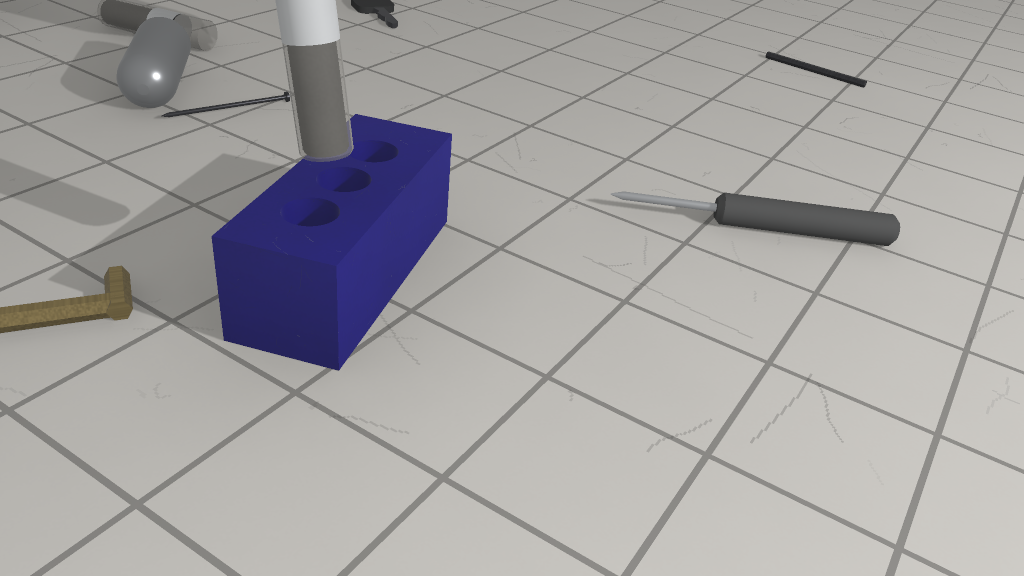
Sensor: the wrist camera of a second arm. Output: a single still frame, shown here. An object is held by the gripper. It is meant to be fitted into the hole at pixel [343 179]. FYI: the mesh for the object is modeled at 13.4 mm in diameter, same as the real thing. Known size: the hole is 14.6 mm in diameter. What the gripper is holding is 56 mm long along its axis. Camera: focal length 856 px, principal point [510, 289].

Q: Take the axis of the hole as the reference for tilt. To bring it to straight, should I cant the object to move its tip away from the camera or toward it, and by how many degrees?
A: Tip away from the camera, 8°
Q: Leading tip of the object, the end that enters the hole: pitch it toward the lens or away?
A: Away
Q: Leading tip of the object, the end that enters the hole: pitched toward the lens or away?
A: Toward the lens
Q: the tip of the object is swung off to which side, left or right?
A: right
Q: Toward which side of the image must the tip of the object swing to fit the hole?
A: Left
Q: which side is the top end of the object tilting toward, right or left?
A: left
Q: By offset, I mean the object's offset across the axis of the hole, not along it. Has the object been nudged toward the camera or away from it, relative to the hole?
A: Toward it
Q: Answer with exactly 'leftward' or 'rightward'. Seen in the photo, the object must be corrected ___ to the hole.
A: rightward
